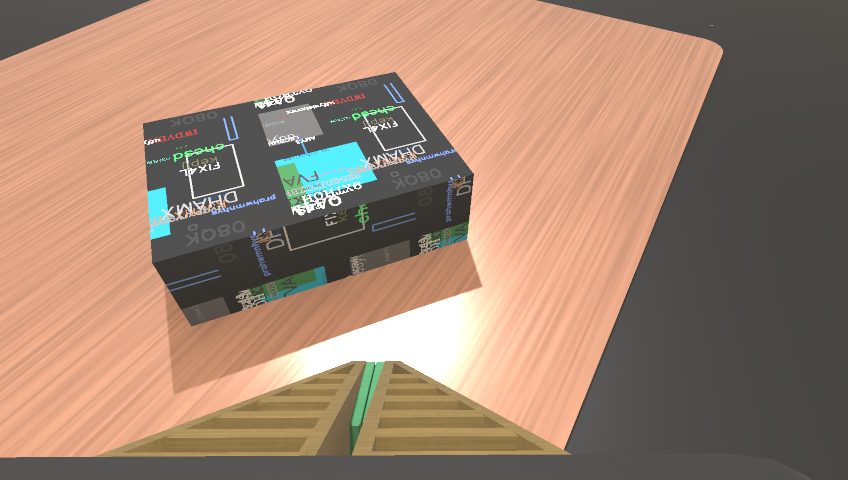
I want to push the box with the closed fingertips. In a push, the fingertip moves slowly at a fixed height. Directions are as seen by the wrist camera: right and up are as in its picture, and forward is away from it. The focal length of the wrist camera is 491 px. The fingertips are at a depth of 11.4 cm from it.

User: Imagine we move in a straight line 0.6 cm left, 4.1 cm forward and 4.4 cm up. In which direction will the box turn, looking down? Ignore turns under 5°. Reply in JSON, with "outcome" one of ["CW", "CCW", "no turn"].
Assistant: {"outcome": "CCW"}
